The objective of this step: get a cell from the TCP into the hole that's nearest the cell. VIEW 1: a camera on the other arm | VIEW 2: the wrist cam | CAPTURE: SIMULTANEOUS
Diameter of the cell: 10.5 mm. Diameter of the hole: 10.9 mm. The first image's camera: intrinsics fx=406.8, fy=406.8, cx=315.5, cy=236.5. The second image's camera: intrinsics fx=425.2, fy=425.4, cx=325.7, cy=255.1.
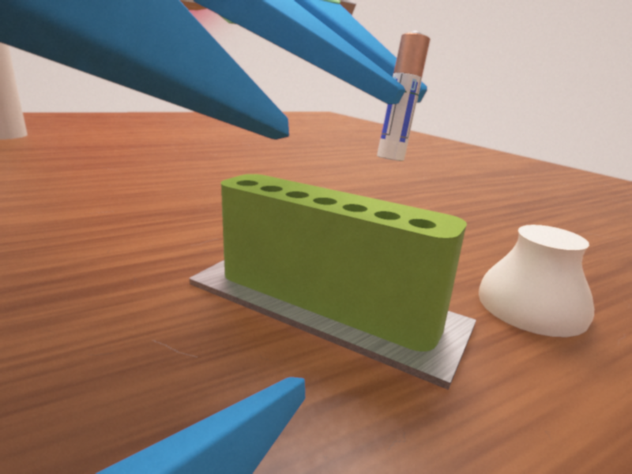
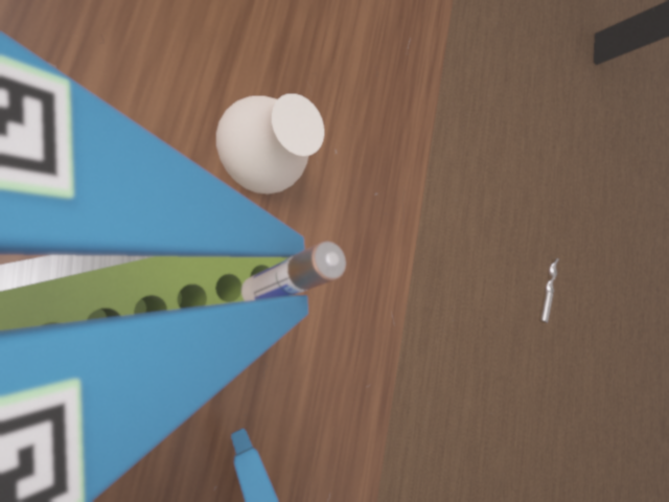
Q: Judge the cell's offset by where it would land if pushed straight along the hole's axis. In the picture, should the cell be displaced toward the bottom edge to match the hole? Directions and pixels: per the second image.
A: No

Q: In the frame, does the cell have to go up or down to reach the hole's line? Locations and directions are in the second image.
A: It has to go up in the frame.

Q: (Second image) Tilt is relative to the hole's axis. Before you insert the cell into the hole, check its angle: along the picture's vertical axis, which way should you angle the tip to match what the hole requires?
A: Up

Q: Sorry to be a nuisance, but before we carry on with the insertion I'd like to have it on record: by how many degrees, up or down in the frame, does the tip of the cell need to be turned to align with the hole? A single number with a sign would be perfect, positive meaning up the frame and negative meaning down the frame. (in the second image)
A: +10°

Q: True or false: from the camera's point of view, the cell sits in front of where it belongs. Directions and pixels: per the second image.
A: True

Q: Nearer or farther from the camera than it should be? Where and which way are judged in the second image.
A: nearer

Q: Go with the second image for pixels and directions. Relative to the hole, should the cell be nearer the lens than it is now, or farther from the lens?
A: Farther
